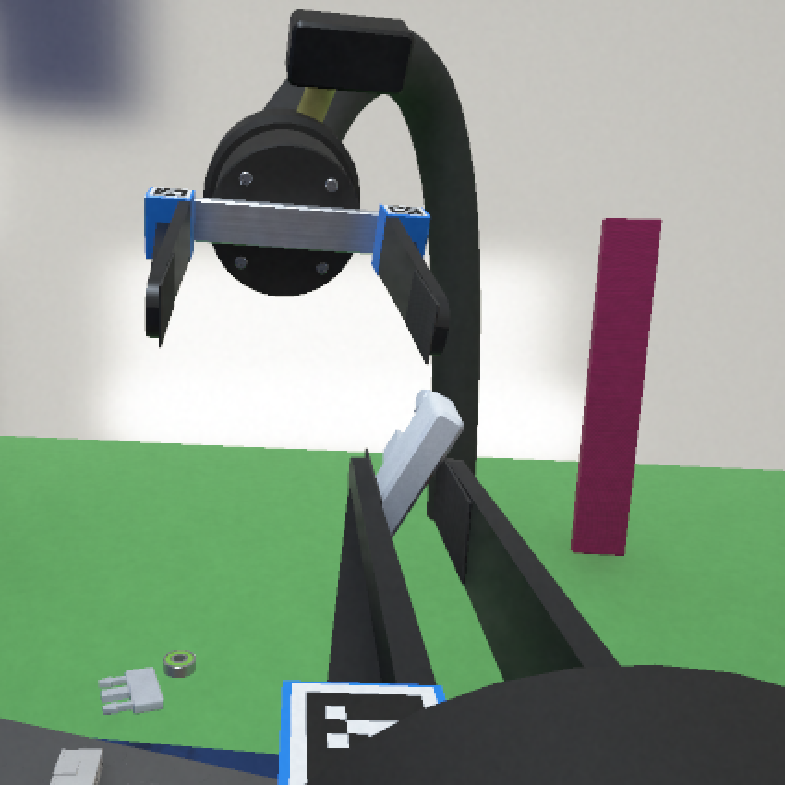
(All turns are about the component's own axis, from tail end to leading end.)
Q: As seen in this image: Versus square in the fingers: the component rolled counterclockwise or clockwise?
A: clockwise

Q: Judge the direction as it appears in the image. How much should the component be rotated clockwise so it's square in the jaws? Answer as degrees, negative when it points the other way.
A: -28

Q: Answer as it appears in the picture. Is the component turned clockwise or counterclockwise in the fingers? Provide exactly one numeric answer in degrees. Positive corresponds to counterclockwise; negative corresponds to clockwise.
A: -28
